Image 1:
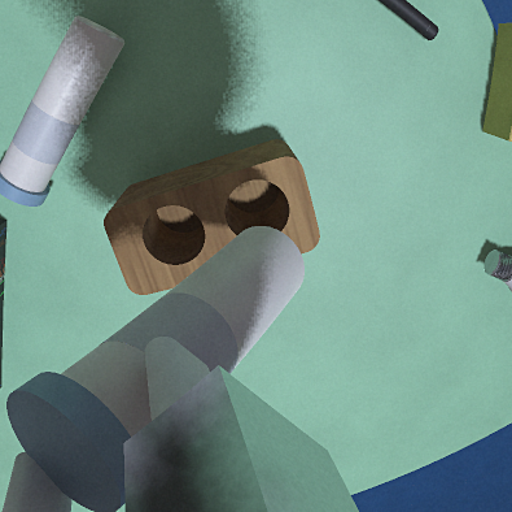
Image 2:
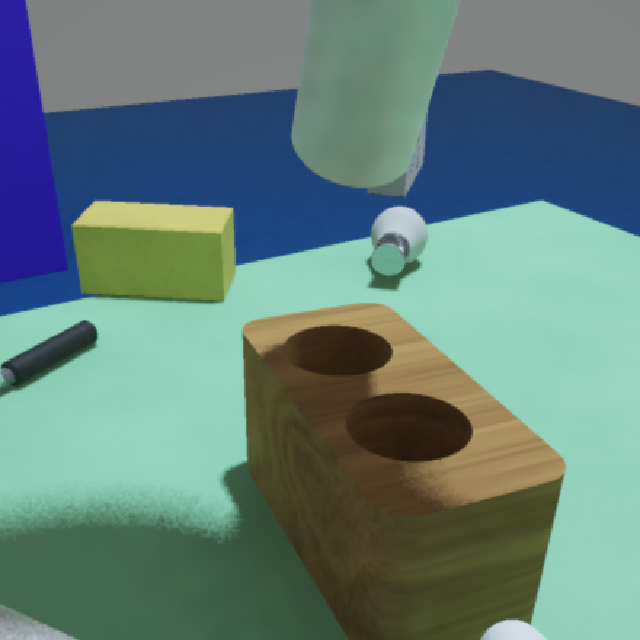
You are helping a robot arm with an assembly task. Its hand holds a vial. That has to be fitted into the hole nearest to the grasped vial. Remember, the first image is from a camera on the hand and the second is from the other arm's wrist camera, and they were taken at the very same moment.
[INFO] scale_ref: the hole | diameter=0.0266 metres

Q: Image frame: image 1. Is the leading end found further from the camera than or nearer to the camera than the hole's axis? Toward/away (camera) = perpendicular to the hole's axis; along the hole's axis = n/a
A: further

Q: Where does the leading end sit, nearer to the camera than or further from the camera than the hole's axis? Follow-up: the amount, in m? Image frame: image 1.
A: further, 0.002 m

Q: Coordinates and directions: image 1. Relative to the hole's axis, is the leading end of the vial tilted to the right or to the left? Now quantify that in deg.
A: right, 28 degrees

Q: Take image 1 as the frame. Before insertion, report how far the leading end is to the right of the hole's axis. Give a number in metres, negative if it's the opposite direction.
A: +0.001

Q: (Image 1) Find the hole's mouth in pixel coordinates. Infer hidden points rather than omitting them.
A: (257, 211)

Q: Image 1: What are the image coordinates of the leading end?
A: (267, 263)

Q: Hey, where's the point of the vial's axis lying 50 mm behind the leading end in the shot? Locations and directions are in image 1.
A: (179, 351)

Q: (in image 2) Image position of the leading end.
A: (351, 146)

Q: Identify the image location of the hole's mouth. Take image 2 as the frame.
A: (337, 349)

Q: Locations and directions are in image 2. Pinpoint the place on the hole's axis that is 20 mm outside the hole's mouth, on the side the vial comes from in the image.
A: (340, 271)

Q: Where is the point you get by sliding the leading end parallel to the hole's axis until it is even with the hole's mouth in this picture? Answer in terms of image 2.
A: (344, 347)

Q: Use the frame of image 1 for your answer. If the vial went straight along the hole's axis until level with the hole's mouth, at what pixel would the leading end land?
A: (259, 215)
